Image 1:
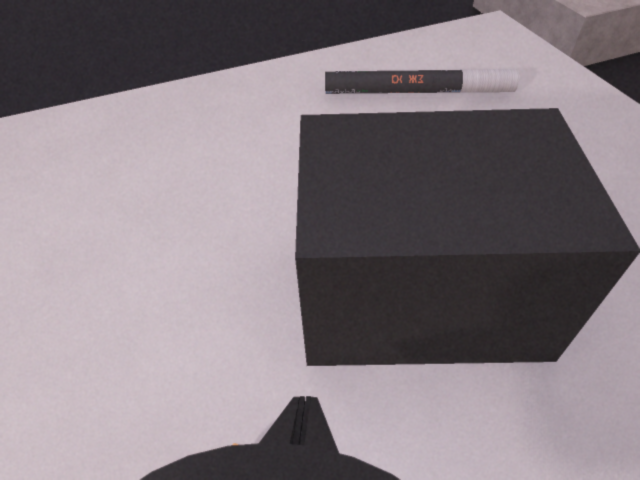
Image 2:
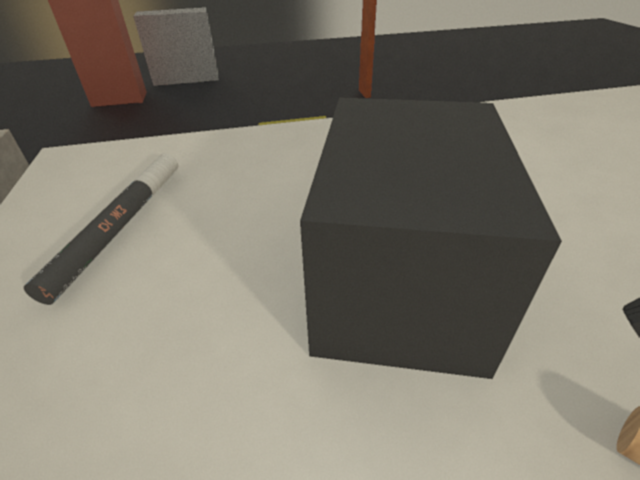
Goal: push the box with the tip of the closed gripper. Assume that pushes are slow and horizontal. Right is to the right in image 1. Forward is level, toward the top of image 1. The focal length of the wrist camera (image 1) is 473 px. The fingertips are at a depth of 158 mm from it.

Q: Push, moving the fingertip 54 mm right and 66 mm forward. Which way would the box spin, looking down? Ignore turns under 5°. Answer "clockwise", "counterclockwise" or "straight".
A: straight
